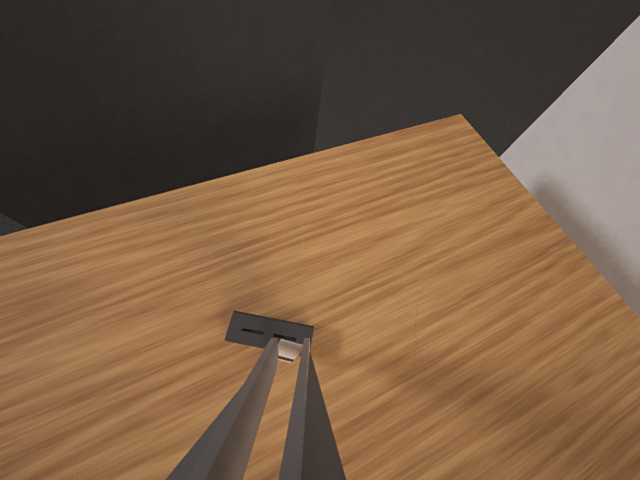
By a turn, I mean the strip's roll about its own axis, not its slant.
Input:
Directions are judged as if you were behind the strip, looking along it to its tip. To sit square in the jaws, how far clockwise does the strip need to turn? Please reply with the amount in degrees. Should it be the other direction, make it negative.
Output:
-10.1
